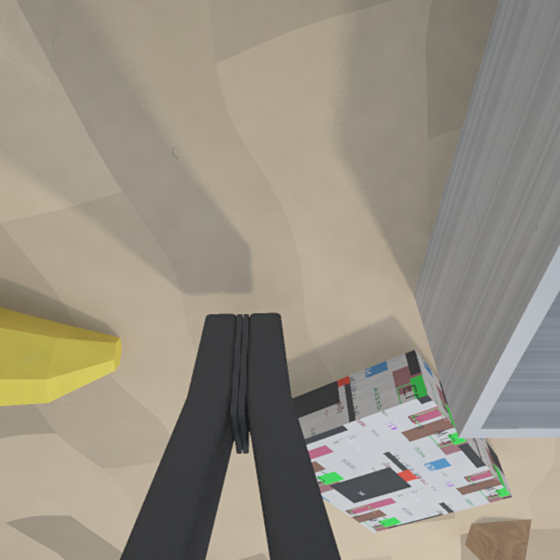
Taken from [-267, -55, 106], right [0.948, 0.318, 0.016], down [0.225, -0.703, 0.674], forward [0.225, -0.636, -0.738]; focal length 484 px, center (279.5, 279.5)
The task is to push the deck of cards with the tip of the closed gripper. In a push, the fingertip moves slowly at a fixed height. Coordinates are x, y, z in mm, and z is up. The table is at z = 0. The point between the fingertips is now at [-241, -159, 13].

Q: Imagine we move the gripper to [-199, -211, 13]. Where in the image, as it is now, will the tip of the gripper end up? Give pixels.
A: [313, 444]

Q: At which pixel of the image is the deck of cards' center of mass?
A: [391, 455]

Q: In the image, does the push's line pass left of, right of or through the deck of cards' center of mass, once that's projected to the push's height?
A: Left of it

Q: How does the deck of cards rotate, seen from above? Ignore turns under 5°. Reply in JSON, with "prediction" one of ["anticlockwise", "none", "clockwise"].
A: {"prediction": "anticlockwise"}

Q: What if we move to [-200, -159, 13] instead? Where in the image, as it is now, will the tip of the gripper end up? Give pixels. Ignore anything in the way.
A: [372, 361]
